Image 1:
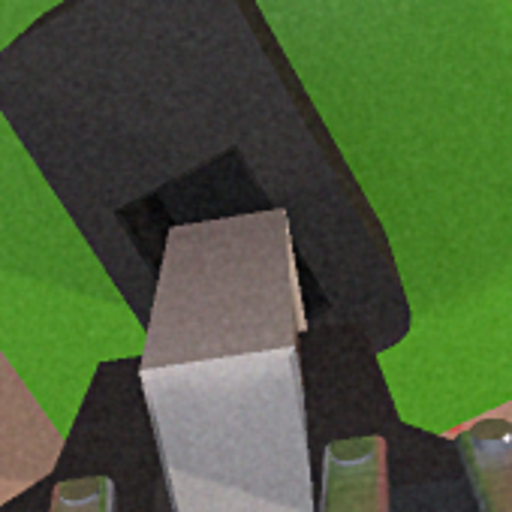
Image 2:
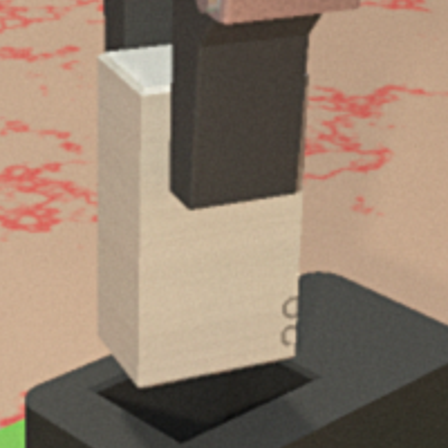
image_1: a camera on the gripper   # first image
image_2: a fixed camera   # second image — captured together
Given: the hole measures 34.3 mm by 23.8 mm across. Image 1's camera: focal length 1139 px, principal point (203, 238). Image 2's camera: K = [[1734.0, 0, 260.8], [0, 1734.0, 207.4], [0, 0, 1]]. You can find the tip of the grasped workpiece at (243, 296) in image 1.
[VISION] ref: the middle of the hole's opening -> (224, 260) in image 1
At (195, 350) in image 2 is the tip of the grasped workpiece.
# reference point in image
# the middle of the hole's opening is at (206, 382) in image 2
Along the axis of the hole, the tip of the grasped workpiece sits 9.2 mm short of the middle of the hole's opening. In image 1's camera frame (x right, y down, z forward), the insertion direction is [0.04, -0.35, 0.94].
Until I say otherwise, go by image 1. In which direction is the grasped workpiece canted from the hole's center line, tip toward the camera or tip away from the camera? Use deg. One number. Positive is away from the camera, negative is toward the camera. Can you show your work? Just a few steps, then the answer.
If it were straight, the grasped workpiece would be seen about 23° from end-on
It's seen about 23° from end-on
Its back end leans 23 - 23 = 0°
=> 0
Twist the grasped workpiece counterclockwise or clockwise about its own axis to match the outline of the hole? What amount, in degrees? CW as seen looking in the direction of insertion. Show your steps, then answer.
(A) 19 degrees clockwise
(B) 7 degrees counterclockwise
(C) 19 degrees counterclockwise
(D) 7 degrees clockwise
Across its tip, its midline runs from (192, 304) to (294, 288)
Matched to the hole, that would run from (198, 319) to (288, 272)
So it's rolled about 19° clockwise
=> C
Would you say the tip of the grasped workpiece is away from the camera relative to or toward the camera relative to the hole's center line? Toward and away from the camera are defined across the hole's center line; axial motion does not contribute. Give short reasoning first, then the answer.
Image 1: tip at (243, 296), hole at (224, 260)
Image 2: tip at (195, 350), hole at (206, 382)
Let g be the gap along the axis, d the offset away from image 1's camera, and s the offset to the right in image 1
s ≈ 3.8 mm
In image 1 it looks 6.0 mm out along the axis: 0.36 g + 0.93 d - 0.02 s = 6.0
In image 2 it looks 5.8 mm out along the axis: 0.87 g - 0.1 d - 0.49 s = 5.8
Solving: g = 9.2 mm, d = 3.0 mm
=> away
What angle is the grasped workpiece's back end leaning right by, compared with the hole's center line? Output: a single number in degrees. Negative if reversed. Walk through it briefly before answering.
Tip at (243, 296)
50 mm back along its center line: (238, 442)
If it were straight, that would be at (238, 442)
The difference has a component of 0.0 px right
At about 7.41 px/mm, that's 0.0 / 7.41 = 0.0 mm
Its back end leans asin(0.0 / 50) = 0° that way
=> 0
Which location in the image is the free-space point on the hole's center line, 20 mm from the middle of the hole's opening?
(220, 304)
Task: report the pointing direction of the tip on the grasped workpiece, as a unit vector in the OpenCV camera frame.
[0.04, -0.35, 0.94]
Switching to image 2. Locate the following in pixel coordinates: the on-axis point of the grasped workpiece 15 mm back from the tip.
(197, 276)
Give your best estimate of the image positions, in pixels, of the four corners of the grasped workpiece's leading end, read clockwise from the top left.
(104, 341), (245, 315), (287, 358), (141, 388)
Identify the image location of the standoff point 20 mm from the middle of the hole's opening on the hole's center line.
(209, 287)
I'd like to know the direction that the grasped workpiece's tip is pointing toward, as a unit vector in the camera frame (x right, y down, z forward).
[-0.04, 0.91, 0.41]
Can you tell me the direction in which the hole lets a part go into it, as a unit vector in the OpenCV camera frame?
[-0.04, 0.91, 0.41]
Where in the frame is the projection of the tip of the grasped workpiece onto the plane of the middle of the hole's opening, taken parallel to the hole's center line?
(194, 393)
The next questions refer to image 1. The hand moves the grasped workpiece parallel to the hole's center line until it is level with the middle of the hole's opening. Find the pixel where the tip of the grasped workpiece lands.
(243, 276)
